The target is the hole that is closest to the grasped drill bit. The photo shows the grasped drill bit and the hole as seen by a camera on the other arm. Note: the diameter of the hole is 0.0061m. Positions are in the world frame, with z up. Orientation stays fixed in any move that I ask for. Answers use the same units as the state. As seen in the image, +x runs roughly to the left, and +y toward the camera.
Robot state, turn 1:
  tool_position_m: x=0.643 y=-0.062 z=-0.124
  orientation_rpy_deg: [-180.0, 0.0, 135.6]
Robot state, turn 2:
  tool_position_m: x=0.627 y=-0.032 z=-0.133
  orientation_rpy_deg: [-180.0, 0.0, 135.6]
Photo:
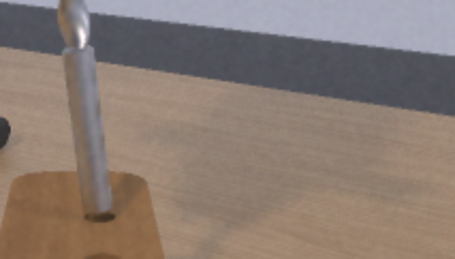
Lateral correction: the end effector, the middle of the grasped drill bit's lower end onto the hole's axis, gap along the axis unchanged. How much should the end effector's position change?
x=0.000 y=-0.002 z=0.000
